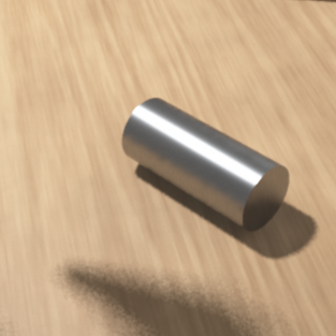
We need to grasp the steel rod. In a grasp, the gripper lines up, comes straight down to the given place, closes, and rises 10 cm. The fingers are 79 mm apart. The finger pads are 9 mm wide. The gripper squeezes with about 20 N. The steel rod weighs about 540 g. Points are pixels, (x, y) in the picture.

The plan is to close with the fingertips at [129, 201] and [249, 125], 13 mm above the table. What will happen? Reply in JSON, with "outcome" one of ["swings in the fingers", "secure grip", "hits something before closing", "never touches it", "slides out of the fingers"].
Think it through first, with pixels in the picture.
Way in: clear.
The fingers overlap it by 21 mm from their tips.
Width at the pads: 34 mm
Once gripped, the pads press on it about 5° from head-on.
Weight: about 540 g
Center of mass: [203, 161], 7 mm horizontally from the middle of where it's gripped
The pads can hold that.
Answer: {"outcome": "secure grip"}
